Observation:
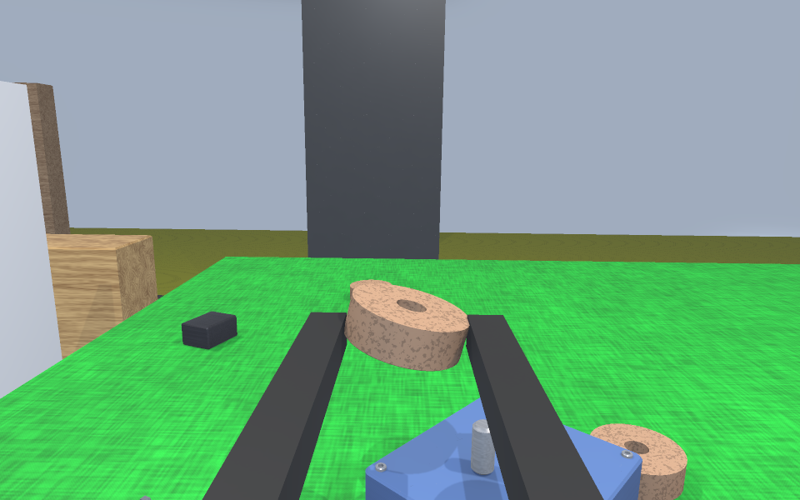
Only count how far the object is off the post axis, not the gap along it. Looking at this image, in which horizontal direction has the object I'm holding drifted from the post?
To the left.
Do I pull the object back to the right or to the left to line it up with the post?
right
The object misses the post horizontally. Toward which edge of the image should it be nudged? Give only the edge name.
right
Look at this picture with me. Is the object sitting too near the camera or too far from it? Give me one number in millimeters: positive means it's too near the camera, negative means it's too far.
+17.3 mm
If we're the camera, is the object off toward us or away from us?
toward us
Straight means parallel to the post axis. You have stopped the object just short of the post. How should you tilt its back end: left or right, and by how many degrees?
Left, 14°
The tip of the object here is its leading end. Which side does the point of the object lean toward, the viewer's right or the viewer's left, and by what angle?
The viewer's left, 14°
